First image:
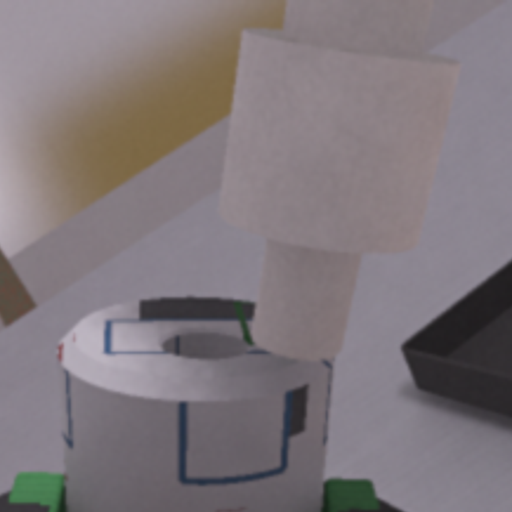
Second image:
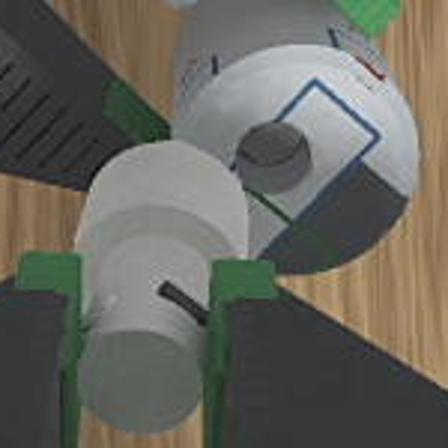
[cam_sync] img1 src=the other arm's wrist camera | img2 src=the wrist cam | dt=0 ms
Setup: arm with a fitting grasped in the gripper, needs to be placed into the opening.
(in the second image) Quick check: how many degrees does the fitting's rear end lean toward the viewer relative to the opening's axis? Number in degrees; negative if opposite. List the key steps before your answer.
Tip at [174, 172]
50 mm back along its center line: [138, 382]
If it were straight, that would be at [175, 351]
The difference has a component of 28.2 px away from the viewer
At about 8.27 px/mm, that's 28.2 / 8.27 = 3.4 mm
Its rear end leans asin(3.4 / 50) = 4° that way, so its tip points toward the viewer
So: -4
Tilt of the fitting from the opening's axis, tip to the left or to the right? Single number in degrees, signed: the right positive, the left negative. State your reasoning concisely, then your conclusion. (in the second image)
Tip at [174, 172]
50 mm back along its center line: [138, 382]
If it were straight, that would be at [175, 351]
The difference has a component of 41.3 px to the left
At about 9.53 px/mm, that's 41.3 / 9.53 = 4.3 mm
Its rear end leans asin(4.3 / 50) = 5° that way, so its tip points to the right
So: +5
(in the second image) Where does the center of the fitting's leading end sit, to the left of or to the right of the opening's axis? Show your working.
Tip at [174, 172], opening at [273, 160]
Gap along the axis ≈ 3.3 mm
Pushed straight in, it lands at [174, 164]
Its miss has a component of 98.6 px to the left
Scale that way ≈ 7.14 px/mm
Offset = 98.6 / 7.14 = 13.8 mm
So: Left
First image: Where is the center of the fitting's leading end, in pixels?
[296, 344]
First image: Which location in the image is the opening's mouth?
[205, 342]
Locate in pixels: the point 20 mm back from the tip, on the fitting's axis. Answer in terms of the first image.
[331, 156]
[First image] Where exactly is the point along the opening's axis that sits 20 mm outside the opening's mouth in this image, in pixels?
[209, 169]
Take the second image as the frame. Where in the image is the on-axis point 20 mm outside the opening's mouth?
[284, 217]
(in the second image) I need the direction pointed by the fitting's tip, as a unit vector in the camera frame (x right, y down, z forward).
[0.09, -0.56, 0.82]
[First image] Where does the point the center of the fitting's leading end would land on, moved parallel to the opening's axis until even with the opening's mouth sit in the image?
[294, 372]
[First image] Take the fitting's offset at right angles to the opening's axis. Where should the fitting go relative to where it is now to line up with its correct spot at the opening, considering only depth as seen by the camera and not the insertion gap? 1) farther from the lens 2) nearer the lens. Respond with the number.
1
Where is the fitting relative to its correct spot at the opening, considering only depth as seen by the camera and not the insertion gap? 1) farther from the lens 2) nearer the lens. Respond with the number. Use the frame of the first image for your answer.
2
